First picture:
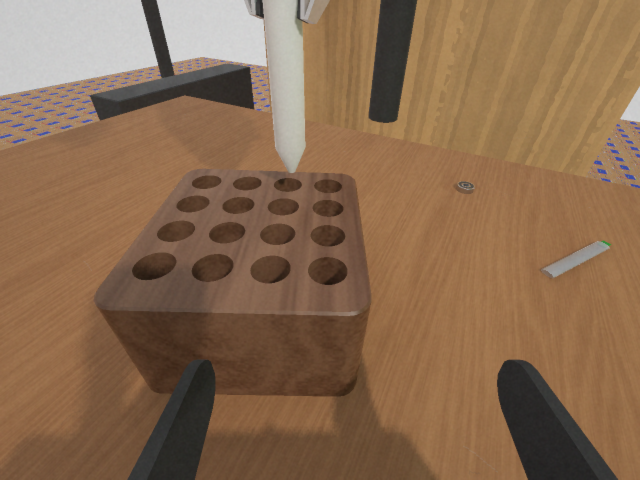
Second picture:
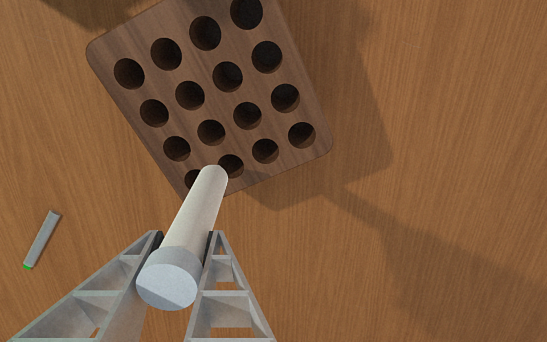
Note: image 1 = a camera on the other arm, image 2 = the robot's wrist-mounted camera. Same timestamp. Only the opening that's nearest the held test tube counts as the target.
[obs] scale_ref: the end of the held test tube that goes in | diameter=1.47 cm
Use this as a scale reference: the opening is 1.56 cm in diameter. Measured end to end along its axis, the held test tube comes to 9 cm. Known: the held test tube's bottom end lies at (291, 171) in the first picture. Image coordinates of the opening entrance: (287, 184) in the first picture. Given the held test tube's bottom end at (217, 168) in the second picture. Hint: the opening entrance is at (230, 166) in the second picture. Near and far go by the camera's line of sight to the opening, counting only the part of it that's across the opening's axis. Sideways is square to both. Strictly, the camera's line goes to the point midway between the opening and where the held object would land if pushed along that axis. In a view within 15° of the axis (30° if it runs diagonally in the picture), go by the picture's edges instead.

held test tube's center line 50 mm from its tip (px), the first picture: (285, 63)
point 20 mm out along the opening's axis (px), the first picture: (286, 150)
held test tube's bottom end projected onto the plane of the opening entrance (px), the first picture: (292, 190)
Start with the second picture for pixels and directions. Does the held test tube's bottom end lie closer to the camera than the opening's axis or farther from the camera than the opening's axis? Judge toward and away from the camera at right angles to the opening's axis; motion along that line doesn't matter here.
closer
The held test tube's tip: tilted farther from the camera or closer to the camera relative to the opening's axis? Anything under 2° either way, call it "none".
none
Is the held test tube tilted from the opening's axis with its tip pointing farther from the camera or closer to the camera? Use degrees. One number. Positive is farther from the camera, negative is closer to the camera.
+1
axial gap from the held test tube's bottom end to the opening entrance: 11.3 mm
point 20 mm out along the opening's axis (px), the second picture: (225, 182)
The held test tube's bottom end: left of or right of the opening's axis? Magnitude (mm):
left, 6.5 mm
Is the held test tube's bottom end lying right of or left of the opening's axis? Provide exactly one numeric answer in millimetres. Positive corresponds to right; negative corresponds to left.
-6.5
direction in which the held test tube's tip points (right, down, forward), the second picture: [0.00, -0.41, 0.91]
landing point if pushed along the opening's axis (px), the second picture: (221, 159)
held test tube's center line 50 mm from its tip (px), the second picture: (197, 216)
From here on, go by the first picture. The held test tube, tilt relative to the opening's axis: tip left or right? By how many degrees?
right, 1°
